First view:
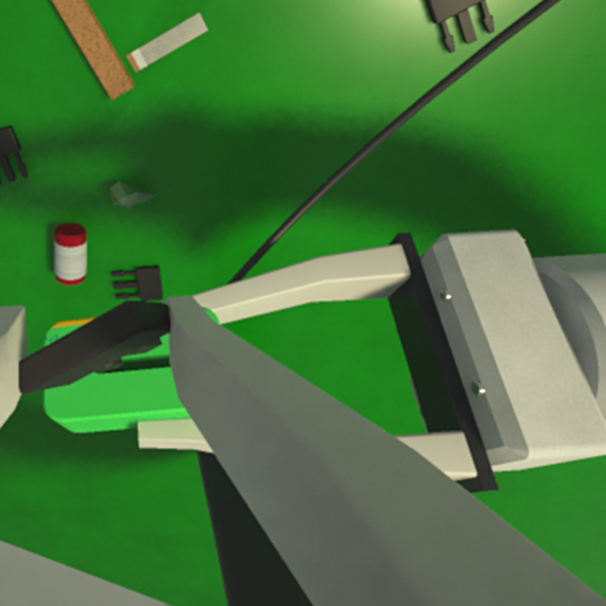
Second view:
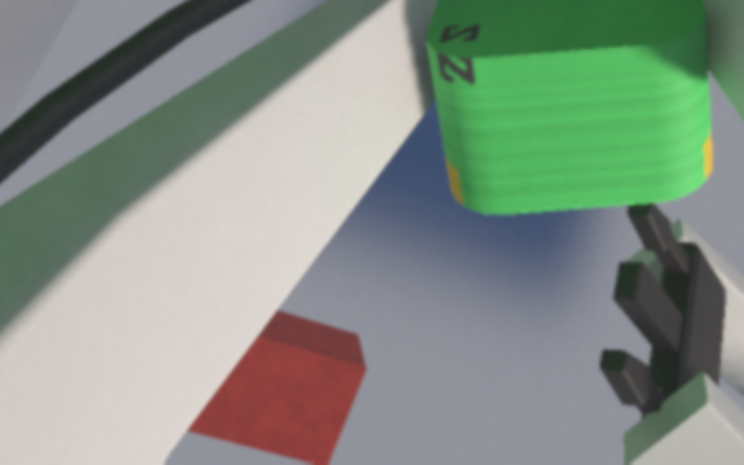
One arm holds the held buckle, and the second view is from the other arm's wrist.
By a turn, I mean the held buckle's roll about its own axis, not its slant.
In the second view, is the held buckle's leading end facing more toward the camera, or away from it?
toward

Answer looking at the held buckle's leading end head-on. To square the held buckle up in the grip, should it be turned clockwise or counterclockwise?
counterclockwise
